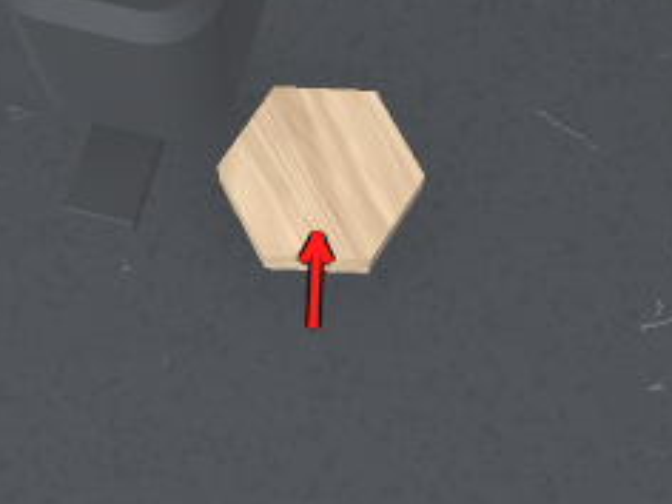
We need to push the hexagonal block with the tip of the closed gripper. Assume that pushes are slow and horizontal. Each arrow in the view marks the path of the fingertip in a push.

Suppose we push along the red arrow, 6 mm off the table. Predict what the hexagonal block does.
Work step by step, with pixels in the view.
The push goes from [313, 325] to [317, 236].
In the view, it goes mostly up.
The center of mass is at [320, 178].
The push's line passes through the center of mass.
Pushing up, through the center of mass, slides it with almost no turn.
Answer: It slides along with almost no turn.
